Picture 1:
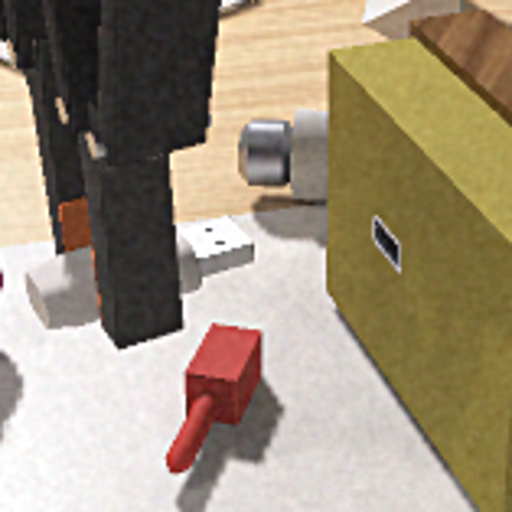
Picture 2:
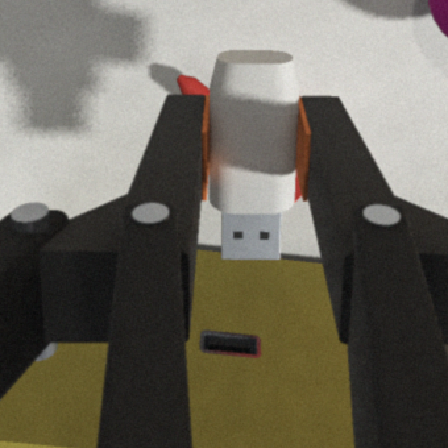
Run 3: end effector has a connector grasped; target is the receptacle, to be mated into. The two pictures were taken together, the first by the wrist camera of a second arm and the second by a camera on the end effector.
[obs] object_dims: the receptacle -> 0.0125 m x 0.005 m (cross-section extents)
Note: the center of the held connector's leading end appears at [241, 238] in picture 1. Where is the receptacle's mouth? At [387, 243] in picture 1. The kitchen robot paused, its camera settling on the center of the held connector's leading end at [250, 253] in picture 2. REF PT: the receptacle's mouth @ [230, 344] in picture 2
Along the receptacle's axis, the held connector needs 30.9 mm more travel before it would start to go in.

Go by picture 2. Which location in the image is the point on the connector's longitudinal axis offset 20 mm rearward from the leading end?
[252, 165]

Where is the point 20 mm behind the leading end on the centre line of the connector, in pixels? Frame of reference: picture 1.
[147, 266]

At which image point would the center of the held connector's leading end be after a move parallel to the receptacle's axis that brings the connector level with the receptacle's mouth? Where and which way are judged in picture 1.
[387, 212]

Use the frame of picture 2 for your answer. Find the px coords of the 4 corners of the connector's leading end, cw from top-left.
[221, 246], [278, 247], [280, 260], [221, 259]

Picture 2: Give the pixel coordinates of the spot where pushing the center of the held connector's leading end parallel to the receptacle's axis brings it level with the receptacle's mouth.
[230, 369]

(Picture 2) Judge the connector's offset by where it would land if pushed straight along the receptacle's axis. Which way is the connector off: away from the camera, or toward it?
toward

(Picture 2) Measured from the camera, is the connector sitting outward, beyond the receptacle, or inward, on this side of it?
Inward

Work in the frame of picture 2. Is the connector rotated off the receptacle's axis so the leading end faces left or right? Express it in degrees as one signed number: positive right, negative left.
7

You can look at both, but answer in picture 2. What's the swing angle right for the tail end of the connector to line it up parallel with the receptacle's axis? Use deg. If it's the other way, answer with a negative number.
7

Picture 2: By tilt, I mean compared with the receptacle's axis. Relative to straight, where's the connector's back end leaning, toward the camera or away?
It's leaning away from the camera.

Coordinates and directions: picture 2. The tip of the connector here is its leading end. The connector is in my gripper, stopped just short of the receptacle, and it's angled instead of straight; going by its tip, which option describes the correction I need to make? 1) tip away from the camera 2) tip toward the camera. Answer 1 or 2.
1

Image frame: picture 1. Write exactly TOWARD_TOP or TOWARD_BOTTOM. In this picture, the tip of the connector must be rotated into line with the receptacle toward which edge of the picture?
TOWARD_BOTTOM

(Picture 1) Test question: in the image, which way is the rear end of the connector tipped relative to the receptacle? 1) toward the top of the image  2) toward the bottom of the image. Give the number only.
2
